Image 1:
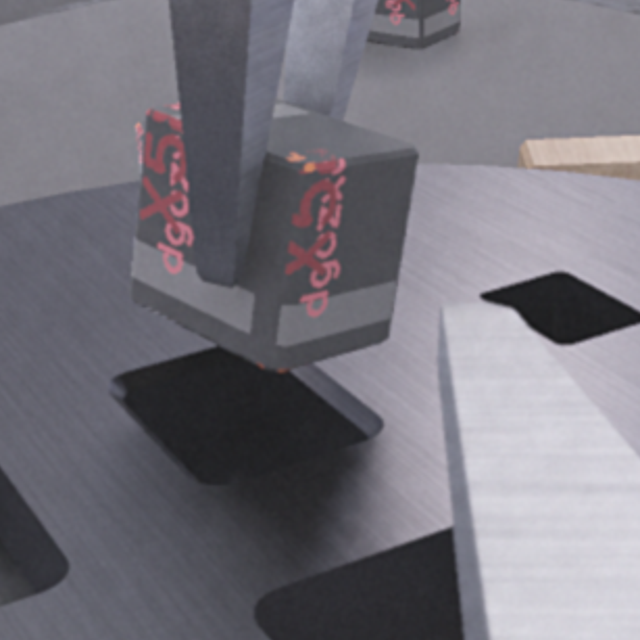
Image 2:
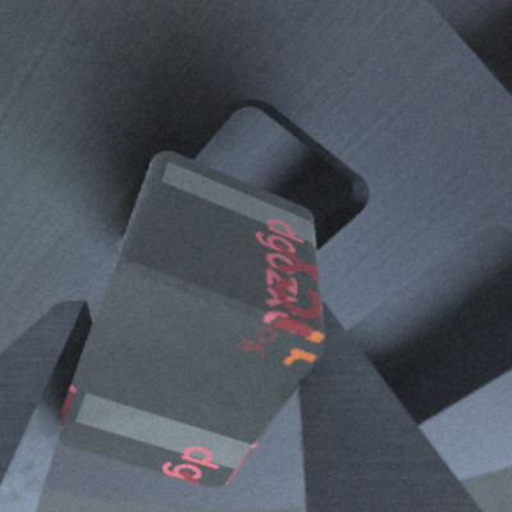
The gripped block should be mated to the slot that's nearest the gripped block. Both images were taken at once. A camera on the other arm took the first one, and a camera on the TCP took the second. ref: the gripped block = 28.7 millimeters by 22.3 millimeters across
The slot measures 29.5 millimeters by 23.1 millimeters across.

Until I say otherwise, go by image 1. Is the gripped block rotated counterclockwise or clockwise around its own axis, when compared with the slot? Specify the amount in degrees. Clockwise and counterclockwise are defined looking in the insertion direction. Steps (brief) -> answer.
Across its leading end, its midline runs from (188, 287) to (334, 357)
Matched to the slot, that would run from (211, 284) to (309, 361)
So it's rolled about 17° counterclockwise
Answer: counterclockwise, 17°
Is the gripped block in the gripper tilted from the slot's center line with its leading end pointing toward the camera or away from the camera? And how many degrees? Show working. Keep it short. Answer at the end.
If it were straight, the gripped block would be seen about 64° from end-on
It's seen about 69° from end-on
Its tail end leans 69 - 64 = 5° away from the camera, so its leading end points toward the camera
Answer: toward, 5°
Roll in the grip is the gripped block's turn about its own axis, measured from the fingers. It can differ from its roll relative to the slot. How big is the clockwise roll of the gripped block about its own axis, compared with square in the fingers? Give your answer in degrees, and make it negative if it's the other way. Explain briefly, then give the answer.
Across its leading end, its midline runs from (188, 287) to (334, 357)
Square in the fingers, that would run from (161, 298) to (357, 344)
So it's rolled about 26° clockwise
Answer: 26
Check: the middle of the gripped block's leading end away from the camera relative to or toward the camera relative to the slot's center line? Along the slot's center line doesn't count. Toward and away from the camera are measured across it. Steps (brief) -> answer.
Image 1: leading end at (257, 320), slot at (240, 404)
Image 2: leading end at (200, 263), slot at (241, 223)
Let g be the gap along the axis, d the offset away from image 1's camera, and s the offset to the right in image 1
s ≈ 2.9 mm
In image 1 it looks 10.7 mm out along the axis: 0.87 g + 0.49 d = 10.7
In image 2 it looks -6.6 mm across the axis (right is positive): -0.96 d - 0.28 s = -6.6
Solving: g = 8.9 mm, d = 6.0 mm
Answer: away
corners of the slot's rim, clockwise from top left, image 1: (115, 382), (265, 338), (376, 427), (210, 481)
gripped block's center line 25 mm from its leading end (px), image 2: (179, 392)
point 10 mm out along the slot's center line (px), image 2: (248, 267)
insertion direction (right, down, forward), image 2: [-0.11, -0.73, 0.67]
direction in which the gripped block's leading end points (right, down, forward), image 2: [0.03, -0.65, 0.76]
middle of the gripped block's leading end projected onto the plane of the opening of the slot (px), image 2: (197, 225)
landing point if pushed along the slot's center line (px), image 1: (261, 380)
